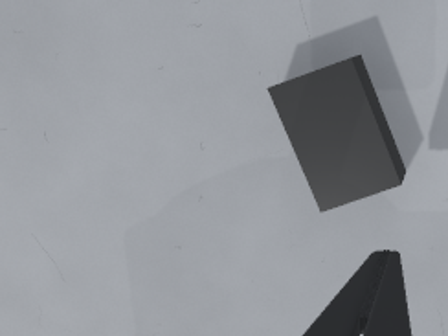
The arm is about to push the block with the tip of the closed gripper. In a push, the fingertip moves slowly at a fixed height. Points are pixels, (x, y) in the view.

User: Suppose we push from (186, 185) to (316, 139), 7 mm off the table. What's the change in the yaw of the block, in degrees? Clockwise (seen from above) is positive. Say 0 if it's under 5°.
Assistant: 0
